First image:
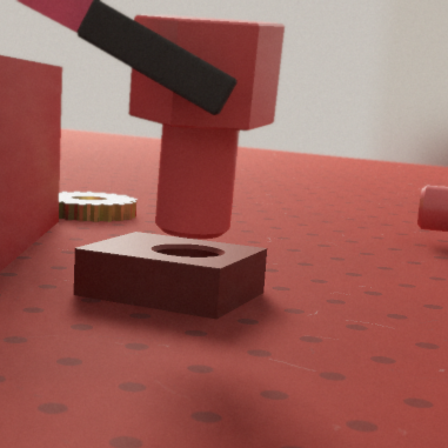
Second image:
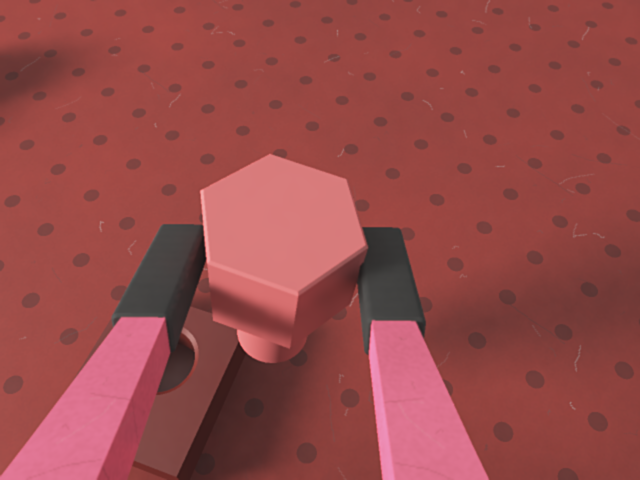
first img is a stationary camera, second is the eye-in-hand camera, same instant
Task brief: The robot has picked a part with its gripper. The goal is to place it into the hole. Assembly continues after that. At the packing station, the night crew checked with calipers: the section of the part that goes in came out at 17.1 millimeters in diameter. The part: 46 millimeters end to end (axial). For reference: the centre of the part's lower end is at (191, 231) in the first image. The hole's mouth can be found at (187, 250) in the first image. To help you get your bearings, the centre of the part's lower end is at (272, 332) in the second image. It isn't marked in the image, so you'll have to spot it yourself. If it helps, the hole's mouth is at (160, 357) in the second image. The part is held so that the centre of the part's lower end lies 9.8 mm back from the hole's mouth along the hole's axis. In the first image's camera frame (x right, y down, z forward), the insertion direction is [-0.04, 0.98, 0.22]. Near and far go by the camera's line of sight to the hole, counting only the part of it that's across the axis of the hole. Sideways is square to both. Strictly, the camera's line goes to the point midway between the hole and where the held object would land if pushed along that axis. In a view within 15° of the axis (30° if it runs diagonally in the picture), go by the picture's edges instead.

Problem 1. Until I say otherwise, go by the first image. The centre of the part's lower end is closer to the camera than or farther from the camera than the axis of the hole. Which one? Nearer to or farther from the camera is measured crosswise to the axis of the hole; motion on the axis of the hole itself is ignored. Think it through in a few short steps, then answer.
The first image: lower end at (191, 231), hole at (187, 250)
The second image: lower end at (272, 332), hole at (160, 357)
Let g be the gap along the axis, d the offset away from the first image's camera, and s the offset to the right in the first image
s ≈ 0.7 mm
In the first image it looks 4.5 mm out along the axis: 0.98 g + 0.18 d = 4.5
In the second image it looks 25.5 mm across the axis (right is positive): -0.85 d + 0.53 s = 25.5
Solving: g = 10.0 mm, d = -29.6 mm
Final answer: closer
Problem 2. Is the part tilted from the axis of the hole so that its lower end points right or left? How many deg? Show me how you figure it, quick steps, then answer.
Lower end at (191, 231)
30 mm back along its center line: (203, 98)
If it were straight, that would be at (199, 97)
The difference has a component of 3.4 px right
At about 4.56 px/mm, that's 3.4 / 4.56 = 0.7 mm
Its rear end leans asin(0.7 / 30) = 1° that way, so its lower end points left
Final answer: left, 1°
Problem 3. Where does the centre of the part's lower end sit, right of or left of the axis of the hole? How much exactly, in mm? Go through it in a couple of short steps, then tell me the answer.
Lower end at (191, 231), hole at (187, 250)
Gap along the axis ≈ 9.8 mm
Pushed straight in, it lands at (189, 272)
Its miss has a component of 2.7 px right
Scale that way ≈ 4.04 px/mm
Offset = 2.7 / 4.04 = 0.7 mm
Final answer: right, 0.7 mm
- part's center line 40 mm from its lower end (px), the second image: (281, 238)
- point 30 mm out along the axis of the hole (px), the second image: (128, 303)
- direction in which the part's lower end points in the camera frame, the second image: [-0.11, 0.58, 0.81]
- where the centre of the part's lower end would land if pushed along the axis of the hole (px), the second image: (274, 348)
